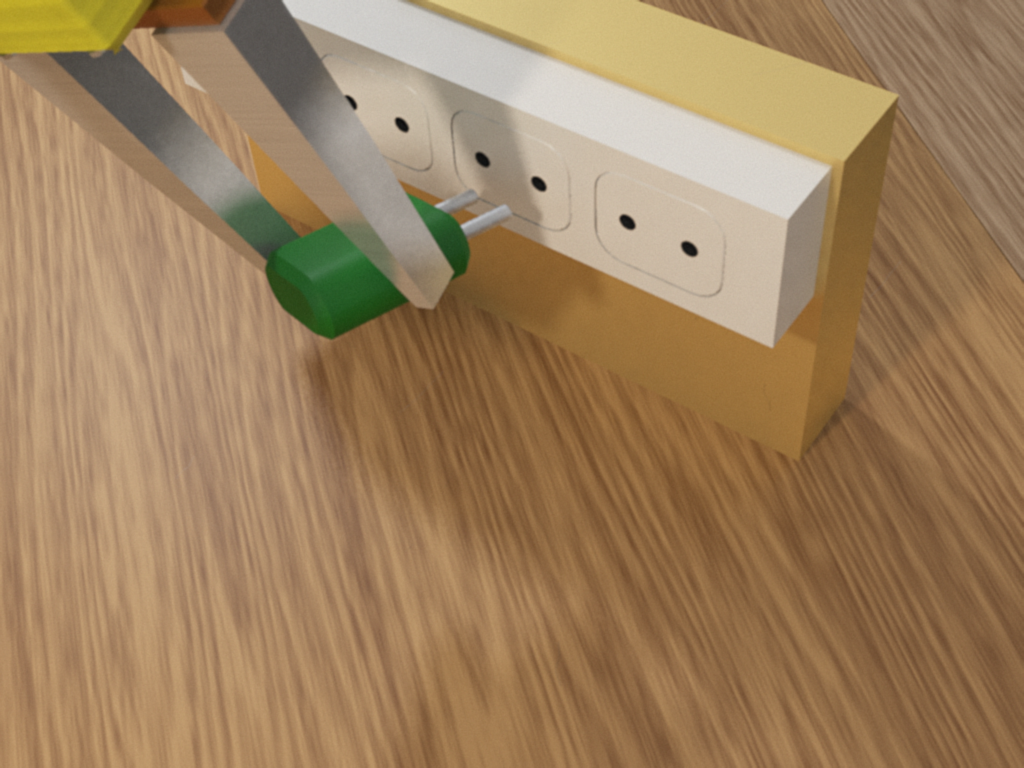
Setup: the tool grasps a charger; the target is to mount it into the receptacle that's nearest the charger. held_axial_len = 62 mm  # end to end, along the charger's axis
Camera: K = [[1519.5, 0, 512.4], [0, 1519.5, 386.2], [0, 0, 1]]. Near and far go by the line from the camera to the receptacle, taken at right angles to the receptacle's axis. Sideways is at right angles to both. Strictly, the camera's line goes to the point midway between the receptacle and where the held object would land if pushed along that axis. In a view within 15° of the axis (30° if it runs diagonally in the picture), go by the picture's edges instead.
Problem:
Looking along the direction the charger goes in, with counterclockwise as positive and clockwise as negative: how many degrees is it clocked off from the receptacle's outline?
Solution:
22°

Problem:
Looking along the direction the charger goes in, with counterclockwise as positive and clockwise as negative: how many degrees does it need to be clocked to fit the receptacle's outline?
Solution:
-22°

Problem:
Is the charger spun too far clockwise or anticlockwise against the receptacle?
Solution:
anticlockwise

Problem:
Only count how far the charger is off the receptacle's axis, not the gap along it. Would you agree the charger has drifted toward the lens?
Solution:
No

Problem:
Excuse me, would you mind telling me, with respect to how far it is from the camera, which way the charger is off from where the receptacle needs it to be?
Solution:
Too far from the camera

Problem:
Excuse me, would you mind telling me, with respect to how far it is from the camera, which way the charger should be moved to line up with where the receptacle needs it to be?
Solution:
Nearer the camera

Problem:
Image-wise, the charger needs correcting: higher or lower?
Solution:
Higher

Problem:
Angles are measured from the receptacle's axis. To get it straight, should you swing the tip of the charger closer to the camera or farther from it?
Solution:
farther

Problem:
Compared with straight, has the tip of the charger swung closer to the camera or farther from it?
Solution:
closer

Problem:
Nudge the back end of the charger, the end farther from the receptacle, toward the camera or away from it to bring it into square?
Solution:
Toward the camera

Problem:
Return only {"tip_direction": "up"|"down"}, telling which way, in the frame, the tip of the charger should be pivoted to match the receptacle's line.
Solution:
{"tip_direction": "up"}

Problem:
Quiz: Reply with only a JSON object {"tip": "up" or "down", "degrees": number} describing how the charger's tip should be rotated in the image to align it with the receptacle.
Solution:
{"tip": "up", "degrees": 17}
